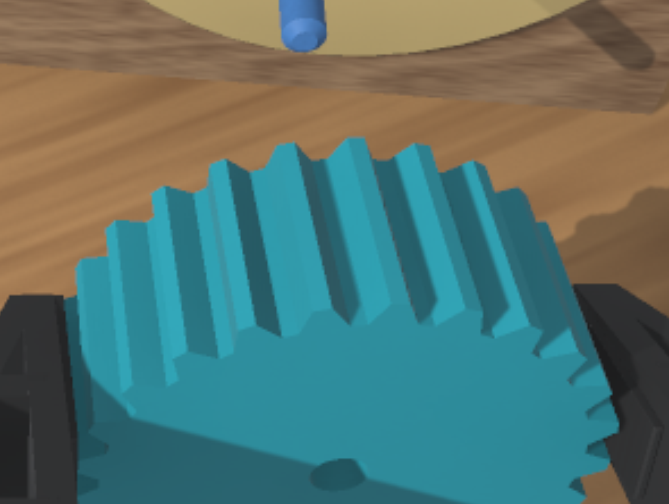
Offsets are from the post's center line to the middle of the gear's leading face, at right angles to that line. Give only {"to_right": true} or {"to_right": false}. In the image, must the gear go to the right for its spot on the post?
{"to_right": true}
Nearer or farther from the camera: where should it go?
nearer
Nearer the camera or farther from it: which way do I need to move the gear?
Nearer the camera.
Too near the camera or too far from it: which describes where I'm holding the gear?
Too far from it.
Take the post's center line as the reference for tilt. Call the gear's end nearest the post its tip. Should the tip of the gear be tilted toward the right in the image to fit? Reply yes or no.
yes
